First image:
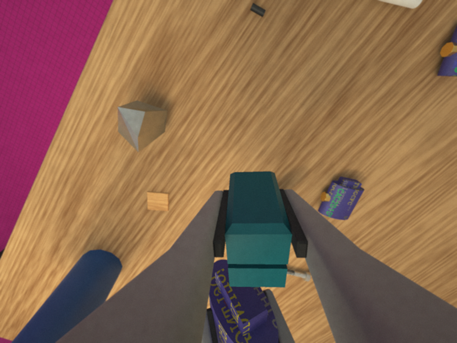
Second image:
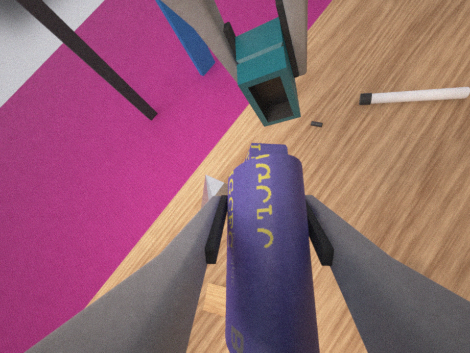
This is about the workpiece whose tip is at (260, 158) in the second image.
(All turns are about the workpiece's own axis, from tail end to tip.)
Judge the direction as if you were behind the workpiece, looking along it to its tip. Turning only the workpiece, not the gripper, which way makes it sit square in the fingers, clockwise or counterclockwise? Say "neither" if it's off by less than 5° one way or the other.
counterclockwise
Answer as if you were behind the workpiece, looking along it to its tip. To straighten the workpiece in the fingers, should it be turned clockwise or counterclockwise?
counterclockwise
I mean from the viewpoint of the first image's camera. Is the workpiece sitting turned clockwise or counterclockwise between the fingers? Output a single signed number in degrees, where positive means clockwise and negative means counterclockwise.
-10
